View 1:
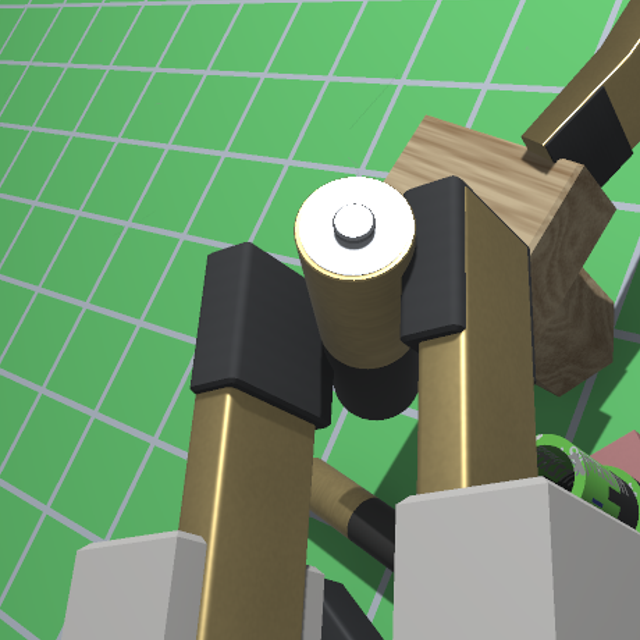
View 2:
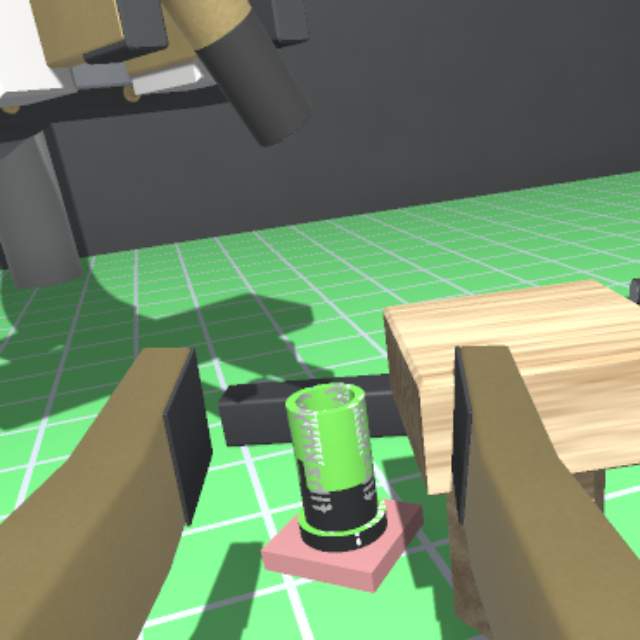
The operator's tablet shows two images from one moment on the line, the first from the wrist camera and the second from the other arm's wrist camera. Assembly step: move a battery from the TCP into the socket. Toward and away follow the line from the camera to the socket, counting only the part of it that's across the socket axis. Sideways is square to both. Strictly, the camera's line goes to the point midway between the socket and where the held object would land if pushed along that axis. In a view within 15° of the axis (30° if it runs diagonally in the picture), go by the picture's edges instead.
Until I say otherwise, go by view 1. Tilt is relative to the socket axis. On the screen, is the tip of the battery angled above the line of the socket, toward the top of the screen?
No

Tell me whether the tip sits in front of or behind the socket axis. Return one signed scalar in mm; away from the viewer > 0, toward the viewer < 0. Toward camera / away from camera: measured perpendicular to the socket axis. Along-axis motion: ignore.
+0.2

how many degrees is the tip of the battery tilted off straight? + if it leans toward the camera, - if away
-26.3°

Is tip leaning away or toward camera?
away
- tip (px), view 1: (377, 379)
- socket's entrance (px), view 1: (541, 479)
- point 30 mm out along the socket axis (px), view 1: (477, 440)
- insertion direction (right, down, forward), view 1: [0.50, 0.41, 0.77]
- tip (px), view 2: (285, 127)
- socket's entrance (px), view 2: (325, 398)
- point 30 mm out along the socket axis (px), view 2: (308, 283)
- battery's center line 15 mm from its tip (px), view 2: (245, 64)
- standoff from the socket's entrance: 65.1 mm
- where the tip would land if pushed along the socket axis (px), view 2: (325, 398)
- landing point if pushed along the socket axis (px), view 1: (541, 478)
